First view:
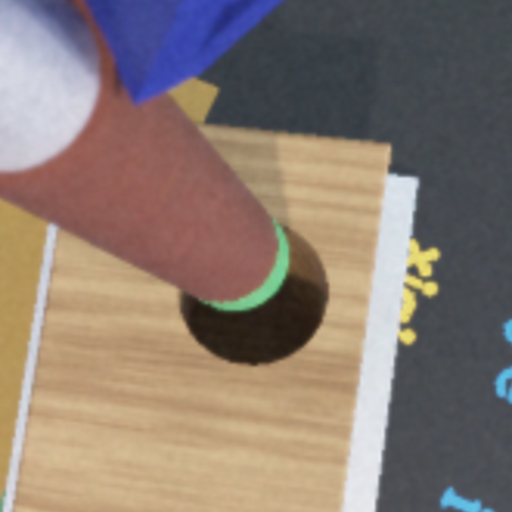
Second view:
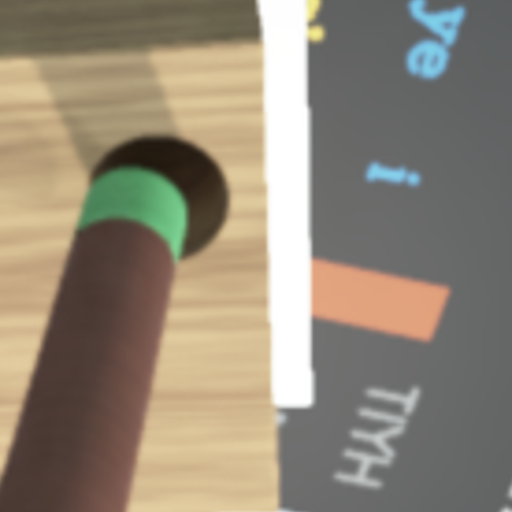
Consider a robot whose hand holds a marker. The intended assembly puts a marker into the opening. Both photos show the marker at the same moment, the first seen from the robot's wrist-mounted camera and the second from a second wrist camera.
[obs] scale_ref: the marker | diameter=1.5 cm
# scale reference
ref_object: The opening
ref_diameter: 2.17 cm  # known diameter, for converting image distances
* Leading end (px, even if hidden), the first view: (235, 258)
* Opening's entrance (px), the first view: (252, 291)
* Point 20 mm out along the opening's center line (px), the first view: (255, 262)
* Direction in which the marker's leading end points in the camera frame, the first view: [0.30, 0.04, 0.95]
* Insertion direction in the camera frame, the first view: [0.16, 0.14, 0.98]
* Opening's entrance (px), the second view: (157, 200)
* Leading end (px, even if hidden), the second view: (135, 208)
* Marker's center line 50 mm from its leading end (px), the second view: (75, 445)
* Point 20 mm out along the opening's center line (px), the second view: (156, 265)
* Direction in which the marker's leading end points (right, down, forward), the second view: [0.22, -0.58, 0.79]
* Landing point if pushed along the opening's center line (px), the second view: (136, 184)
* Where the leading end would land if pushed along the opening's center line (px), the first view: (235, 269)
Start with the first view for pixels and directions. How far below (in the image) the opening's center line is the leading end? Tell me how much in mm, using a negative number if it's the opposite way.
-3.4
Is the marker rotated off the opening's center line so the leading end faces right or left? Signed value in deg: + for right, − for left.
9
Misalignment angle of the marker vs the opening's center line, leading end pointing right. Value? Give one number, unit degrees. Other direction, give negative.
9
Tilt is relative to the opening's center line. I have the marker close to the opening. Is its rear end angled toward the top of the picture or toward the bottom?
Bottom
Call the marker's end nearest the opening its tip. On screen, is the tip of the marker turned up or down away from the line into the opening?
up
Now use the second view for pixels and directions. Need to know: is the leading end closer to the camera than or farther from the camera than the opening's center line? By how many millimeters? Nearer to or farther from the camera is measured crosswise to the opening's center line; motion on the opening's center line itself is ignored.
Closer, 2.7 mm
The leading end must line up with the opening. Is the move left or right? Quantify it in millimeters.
Right, 3.2 mm
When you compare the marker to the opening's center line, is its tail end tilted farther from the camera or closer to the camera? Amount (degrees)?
Farther, 8°
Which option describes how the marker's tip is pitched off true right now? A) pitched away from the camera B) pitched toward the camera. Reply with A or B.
B
